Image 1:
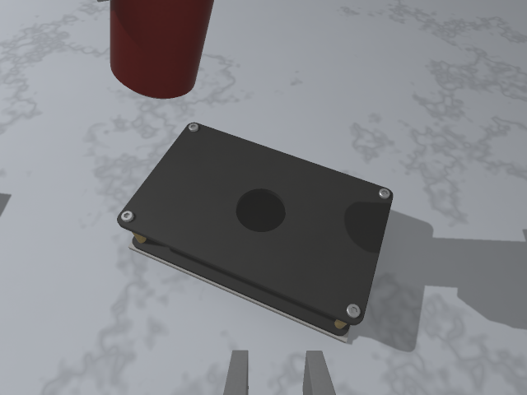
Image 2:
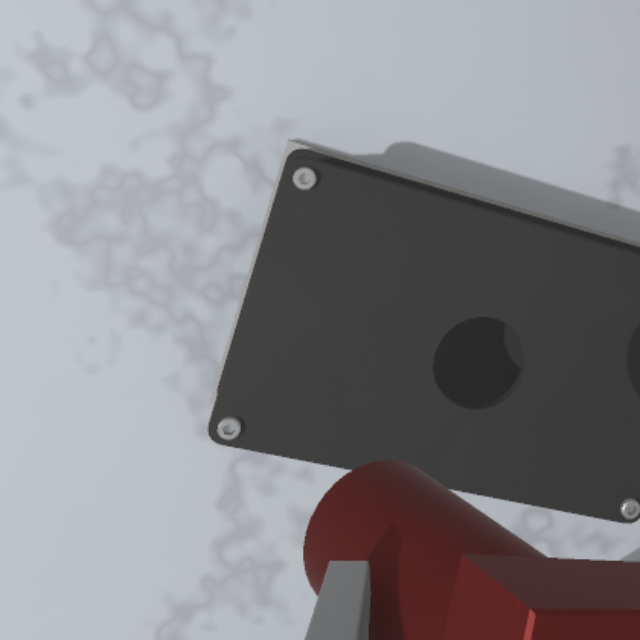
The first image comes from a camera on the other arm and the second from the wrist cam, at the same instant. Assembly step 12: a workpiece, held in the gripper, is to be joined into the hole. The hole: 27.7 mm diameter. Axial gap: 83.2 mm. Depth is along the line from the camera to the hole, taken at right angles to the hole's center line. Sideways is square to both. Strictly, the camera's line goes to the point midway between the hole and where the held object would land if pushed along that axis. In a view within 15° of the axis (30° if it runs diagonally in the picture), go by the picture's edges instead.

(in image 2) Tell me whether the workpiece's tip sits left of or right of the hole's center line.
Left
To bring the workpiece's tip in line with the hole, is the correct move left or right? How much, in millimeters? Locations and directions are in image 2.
Right, 36 mm
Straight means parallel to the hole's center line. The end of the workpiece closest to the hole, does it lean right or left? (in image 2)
It leans left.
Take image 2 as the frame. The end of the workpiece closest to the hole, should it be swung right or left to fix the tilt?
It should be swung right.
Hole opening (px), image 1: (261, 209)
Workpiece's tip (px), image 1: (154, 75)
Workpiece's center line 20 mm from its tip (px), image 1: (160, 18)
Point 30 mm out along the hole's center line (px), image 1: (263, 177)
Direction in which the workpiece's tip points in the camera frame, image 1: [-0.34, 0.57, 0.75]
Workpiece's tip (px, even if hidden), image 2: (372, 532)
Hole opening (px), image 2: (480, 363)
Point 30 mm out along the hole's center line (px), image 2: (506, 402)
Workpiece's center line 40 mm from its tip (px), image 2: (483, 637)
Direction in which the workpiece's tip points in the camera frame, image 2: [-0.51, 0.00, 0.86]
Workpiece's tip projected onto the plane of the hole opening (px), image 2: (344, 375)
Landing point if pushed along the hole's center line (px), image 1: (190, 203)
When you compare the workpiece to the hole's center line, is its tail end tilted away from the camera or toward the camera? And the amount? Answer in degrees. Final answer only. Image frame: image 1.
Away, 2°
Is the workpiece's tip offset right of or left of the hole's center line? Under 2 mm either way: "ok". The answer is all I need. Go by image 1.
Left
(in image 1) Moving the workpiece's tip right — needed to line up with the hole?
Yes
